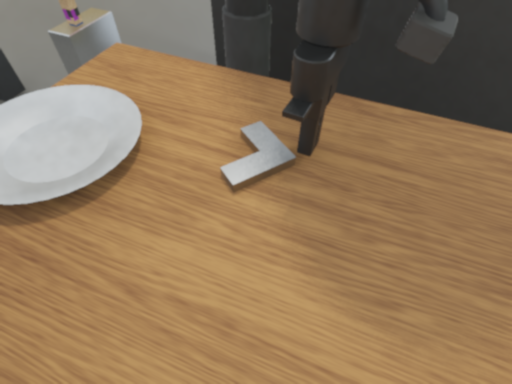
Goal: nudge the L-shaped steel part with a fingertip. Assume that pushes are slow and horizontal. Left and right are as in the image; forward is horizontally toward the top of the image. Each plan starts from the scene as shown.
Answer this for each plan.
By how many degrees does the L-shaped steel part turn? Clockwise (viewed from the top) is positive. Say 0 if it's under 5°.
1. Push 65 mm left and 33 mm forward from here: -26
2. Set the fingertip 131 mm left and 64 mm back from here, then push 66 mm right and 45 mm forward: 0
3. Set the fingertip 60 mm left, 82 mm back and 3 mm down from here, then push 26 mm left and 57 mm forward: 43
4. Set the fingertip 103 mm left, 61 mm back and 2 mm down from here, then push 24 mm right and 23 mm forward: 0
